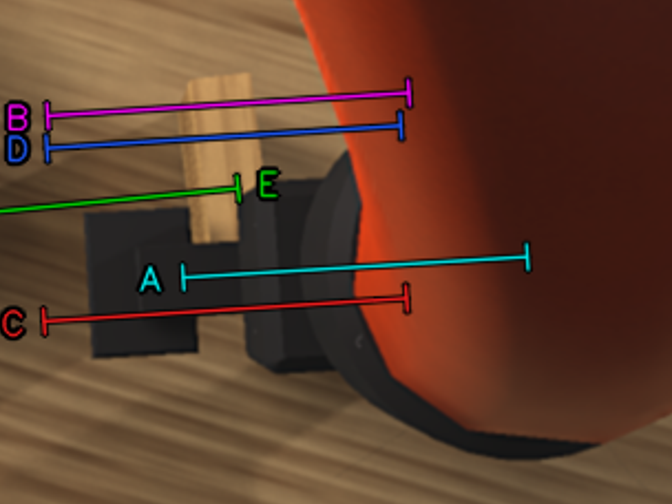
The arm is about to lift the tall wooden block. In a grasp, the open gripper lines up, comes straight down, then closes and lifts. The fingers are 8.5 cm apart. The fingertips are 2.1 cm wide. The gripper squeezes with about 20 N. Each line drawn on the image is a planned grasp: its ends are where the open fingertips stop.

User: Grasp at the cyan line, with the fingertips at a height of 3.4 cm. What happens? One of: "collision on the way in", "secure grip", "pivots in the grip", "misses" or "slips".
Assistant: slips
